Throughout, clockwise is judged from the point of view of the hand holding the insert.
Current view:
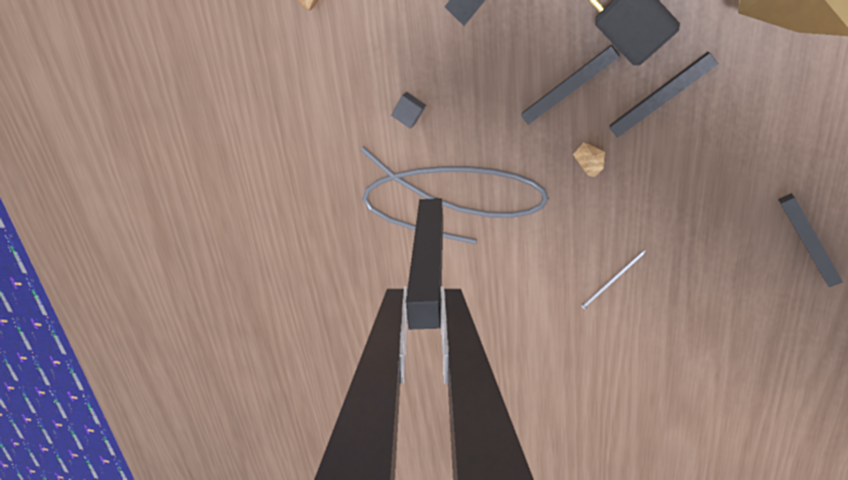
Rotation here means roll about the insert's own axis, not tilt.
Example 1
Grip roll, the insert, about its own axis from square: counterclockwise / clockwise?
counterclockwise
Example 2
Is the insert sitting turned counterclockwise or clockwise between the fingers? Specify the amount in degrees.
5° counterclockwise
